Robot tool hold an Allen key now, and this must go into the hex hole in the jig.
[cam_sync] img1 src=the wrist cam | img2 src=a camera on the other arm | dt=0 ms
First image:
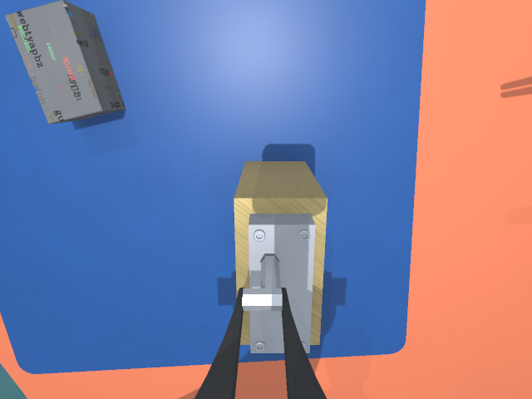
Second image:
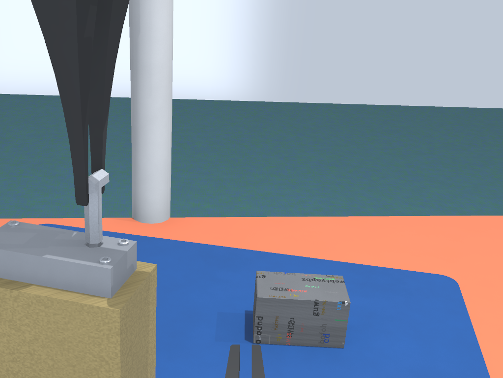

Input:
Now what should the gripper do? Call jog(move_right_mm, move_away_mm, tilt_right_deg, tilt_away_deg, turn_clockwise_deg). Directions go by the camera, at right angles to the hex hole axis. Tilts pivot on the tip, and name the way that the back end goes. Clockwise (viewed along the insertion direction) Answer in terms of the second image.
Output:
jog(0.0, 0.1, 0, 0, 0)
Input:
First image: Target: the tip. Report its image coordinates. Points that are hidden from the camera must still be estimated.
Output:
(270, 262)
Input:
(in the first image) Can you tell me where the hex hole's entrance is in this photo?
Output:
(269, 261)
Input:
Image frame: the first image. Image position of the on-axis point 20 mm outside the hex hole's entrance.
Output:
(270, 281)
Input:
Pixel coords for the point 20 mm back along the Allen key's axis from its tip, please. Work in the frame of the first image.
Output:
(270, 282)
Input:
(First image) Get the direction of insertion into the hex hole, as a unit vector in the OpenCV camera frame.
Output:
[0.00, -0.29, 0.96]
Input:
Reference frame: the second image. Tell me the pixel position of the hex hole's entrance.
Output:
(94, 243)
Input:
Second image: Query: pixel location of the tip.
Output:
(94, 241)
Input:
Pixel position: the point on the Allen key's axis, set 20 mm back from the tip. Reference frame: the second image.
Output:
(93, 207)
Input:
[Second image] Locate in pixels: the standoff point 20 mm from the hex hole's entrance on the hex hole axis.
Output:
(93, 210)
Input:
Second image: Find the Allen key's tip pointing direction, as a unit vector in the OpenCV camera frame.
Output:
[-0.07, 0.93, 0.36]
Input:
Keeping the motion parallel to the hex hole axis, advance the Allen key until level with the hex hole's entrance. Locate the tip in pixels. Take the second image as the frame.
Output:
(94, 243)
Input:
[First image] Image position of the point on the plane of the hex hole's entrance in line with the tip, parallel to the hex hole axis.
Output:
(270, 261)
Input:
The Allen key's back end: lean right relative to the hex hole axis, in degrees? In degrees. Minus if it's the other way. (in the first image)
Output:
0
